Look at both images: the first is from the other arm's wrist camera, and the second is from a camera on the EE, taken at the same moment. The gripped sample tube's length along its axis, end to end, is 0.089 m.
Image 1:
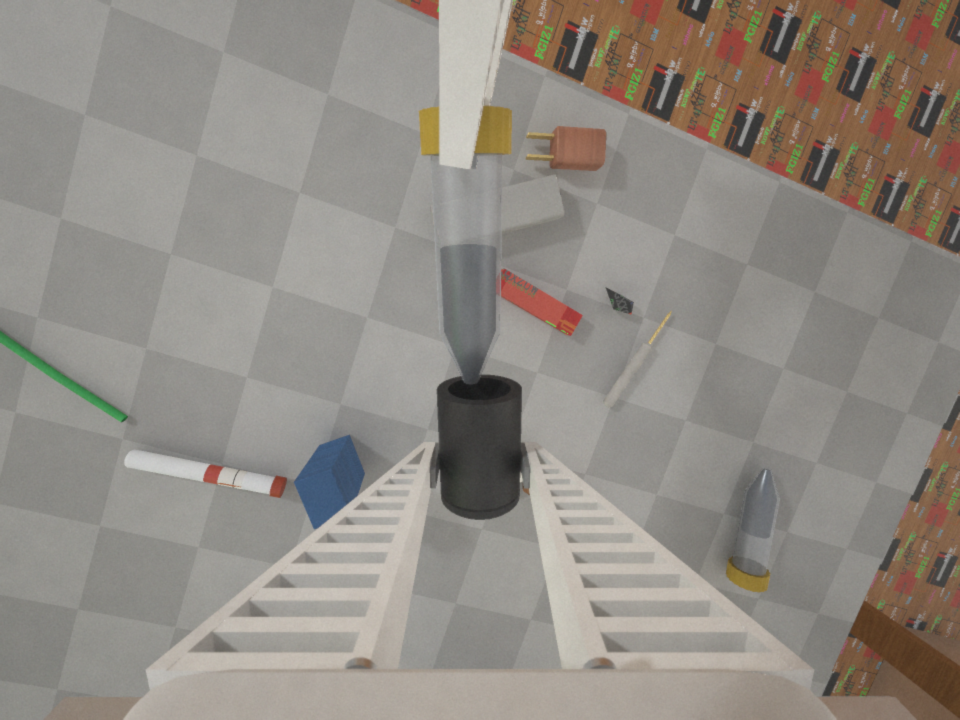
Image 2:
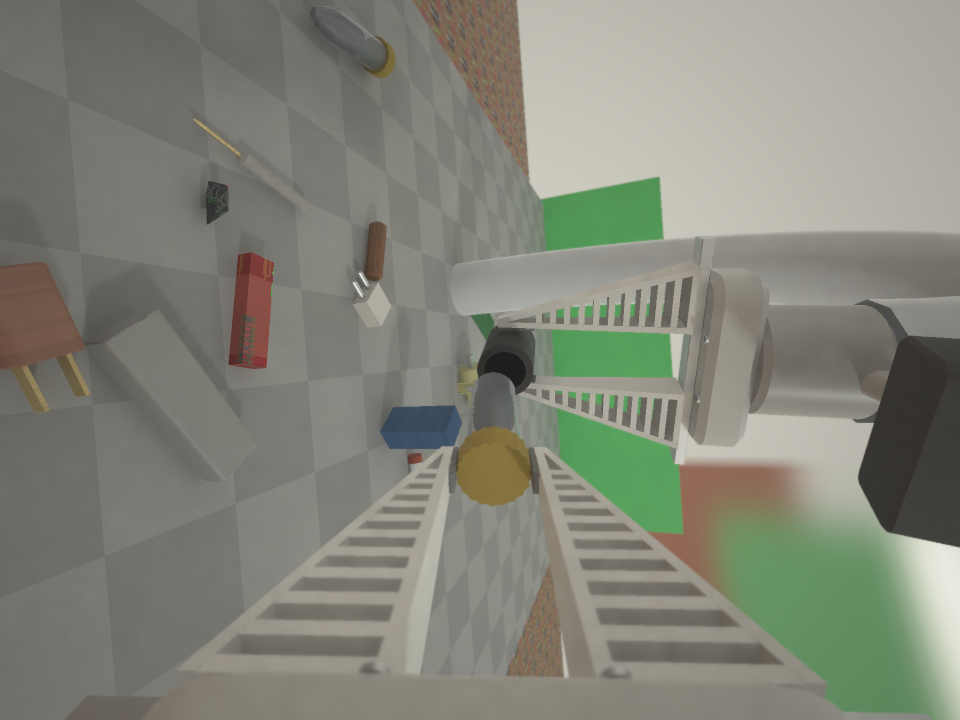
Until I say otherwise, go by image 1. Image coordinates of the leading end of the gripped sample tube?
[471, 381]
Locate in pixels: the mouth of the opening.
[479, 388]
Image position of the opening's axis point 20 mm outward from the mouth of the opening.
[478, 335]
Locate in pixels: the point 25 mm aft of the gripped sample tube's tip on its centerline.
[469, 318]
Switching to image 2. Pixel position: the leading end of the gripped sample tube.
[493, 376]
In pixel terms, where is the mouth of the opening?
[505, 371]
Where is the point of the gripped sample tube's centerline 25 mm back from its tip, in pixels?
[493, 396]
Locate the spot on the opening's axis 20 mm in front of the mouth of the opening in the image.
[501, 386]
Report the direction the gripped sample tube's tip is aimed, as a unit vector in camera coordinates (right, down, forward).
[0.03, -0.37, 0.93]
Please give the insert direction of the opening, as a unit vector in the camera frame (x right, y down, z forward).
[0.14, -0.37, 0.92]
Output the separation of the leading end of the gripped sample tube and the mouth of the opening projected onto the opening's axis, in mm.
0.5
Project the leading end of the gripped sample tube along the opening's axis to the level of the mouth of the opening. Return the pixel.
[493, 376]
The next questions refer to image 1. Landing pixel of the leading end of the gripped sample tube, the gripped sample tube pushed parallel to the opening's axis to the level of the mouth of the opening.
[471, 382]
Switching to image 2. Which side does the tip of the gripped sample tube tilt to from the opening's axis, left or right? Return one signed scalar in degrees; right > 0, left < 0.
-6
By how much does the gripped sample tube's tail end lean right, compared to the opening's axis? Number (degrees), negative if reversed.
+6
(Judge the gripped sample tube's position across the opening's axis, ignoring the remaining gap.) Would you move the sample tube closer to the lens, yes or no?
Yes
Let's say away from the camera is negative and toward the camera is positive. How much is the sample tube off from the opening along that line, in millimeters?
-4.8 mm
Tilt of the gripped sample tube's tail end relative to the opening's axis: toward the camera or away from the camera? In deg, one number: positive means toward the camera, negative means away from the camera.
+2
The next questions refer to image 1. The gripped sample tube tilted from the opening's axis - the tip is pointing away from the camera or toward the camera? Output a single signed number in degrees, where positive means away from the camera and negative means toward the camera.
+7
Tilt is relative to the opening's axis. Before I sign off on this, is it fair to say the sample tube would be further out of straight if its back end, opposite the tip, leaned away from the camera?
No
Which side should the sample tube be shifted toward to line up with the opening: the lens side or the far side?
the lens side
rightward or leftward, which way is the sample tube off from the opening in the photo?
leftward
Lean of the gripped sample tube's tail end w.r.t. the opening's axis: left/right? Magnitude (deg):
0°
